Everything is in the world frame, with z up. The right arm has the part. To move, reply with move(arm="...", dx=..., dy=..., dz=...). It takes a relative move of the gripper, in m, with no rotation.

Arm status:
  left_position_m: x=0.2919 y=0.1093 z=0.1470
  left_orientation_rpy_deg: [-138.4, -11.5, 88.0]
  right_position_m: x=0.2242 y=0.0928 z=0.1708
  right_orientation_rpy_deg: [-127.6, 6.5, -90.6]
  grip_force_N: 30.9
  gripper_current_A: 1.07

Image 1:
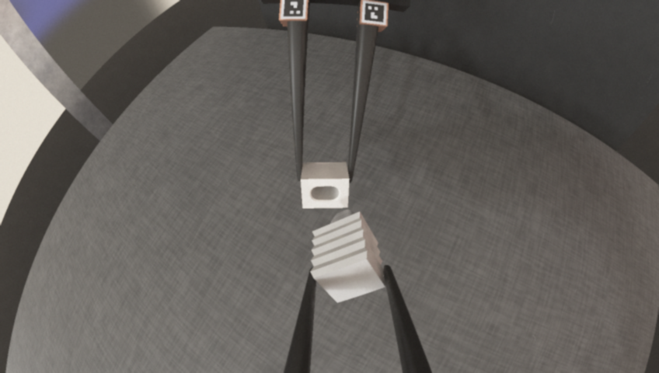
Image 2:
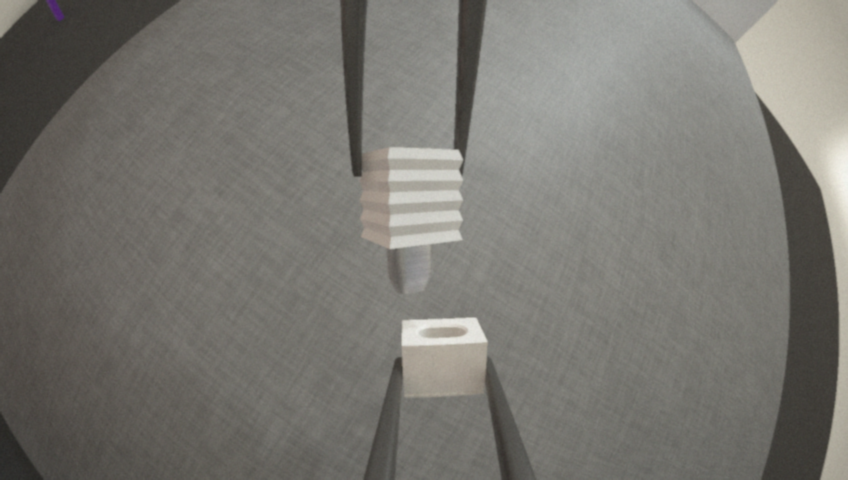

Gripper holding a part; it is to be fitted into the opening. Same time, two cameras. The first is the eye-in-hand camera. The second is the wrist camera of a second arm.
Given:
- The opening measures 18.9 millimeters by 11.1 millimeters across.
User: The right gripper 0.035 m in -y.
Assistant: move(arm="right", dx=0.0000, dy=-0.0350, dz=0.0000)
